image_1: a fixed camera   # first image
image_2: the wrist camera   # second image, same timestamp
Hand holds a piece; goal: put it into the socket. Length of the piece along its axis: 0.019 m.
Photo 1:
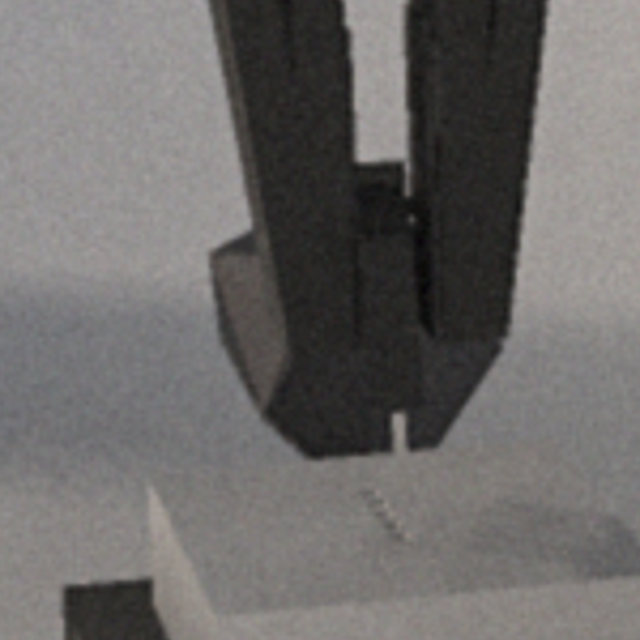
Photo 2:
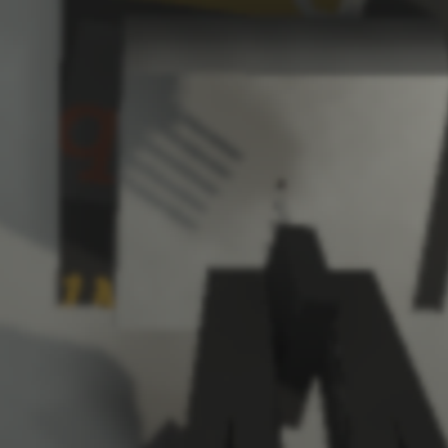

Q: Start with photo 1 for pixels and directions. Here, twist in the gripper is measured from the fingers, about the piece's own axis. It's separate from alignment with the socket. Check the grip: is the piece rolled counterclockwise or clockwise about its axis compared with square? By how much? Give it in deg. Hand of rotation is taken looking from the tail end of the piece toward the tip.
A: 10° clockwise
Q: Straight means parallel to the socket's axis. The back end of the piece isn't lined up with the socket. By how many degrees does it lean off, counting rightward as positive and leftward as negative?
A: -2°
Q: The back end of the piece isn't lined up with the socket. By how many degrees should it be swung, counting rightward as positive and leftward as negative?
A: +2°
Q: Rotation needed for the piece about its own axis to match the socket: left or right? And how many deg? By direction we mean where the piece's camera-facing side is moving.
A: 10° right
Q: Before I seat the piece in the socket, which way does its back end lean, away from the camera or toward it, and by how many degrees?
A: Toward the camera, by 9 degrees.
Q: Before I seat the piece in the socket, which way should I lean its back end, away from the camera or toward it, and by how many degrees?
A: Away from the camera, by 9 degrees.
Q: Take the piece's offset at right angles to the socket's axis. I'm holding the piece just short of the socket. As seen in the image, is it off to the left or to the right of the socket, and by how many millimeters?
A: To the right, 1.4 mm
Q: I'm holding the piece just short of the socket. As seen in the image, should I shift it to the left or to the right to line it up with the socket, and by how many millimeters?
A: To the left, 1.4 mm
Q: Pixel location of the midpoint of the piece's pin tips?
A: (402, 462)
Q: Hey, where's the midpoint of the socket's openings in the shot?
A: (384, 514)
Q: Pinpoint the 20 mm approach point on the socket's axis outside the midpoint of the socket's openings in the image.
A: (372, 226)
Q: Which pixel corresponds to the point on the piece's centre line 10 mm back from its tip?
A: (391, 327)
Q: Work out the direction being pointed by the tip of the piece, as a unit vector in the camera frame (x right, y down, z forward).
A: [0.08, 0.95, 0.31]
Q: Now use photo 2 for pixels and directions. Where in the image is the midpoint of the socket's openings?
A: (275, 226)
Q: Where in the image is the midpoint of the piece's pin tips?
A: (266, 245)
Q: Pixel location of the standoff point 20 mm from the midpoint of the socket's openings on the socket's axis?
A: (293, 374)
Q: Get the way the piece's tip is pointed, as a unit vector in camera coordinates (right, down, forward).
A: [-0.03, -0.53, 0.84]
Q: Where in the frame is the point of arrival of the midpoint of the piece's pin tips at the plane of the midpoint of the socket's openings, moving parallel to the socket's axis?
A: (263, 219)
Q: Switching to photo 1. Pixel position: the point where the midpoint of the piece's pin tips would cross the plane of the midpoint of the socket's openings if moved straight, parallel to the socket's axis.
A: (404, 516)
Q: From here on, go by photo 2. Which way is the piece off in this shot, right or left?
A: It's off to the left.
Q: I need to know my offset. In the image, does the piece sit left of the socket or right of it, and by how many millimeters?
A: Left of it, 1.1 mm
